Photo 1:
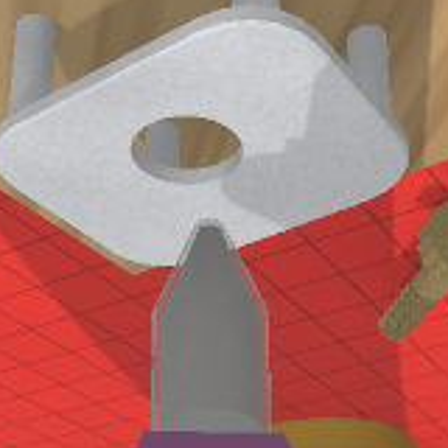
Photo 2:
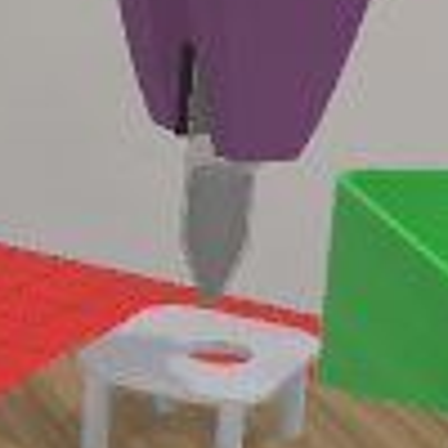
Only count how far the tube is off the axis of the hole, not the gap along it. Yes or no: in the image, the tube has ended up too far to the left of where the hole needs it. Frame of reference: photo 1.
No
